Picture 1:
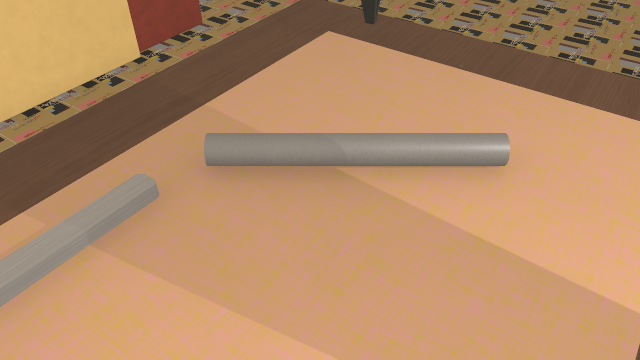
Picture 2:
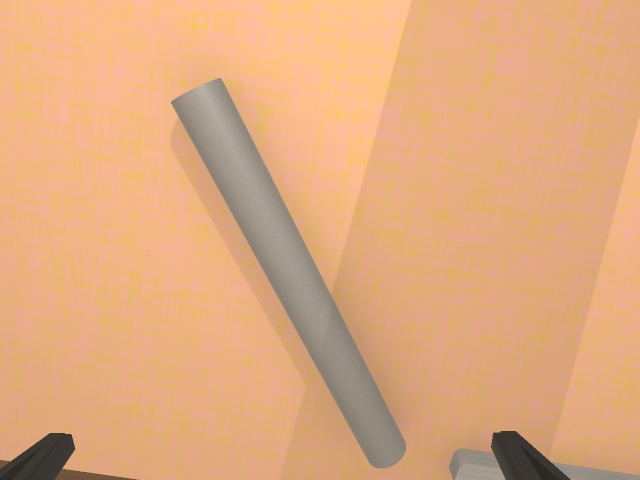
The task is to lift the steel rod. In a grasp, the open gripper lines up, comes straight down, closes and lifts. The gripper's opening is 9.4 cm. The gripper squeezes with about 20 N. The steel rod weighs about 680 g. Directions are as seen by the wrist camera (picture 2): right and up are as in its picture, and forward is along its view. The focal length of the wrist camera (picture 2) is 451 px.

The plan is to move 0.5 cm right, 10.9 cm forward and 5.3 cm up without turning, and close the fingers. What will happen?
It swings in the fingers, since they grip too far from its center of mass.

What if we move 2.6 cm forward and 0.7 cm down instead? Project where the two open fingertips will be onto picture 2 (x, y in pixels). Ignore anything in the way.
[124, 425] and [456, 424]
